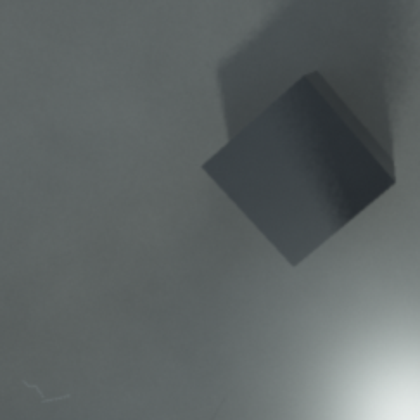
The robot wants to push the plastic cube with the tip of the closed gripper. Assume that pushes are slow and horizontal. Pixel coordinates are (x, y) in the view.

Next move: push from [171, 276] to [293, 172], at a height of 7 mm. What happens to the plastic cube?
It slides along with almost no turn.
